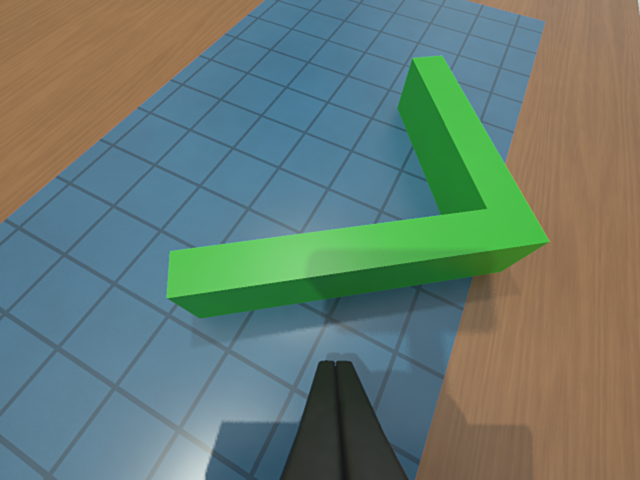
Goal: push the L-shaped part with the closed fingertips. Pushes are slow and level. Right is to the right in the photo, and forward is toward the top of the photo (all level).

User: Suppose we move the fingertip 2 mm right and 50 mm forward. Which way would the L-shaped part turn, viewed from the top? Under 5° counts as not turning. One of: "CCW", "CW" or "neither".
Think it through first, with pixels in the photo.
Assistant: The push goes from (335, 365) to (336, 249).
In the photo, it goes mostly up.
The center of mass is at (400, 207). Projected to the push's height, it's at (397, 213).
The push's line passes left of the center of mass.
Pushing up, left of the center of mass, turns it clockwise.
Answer: CW
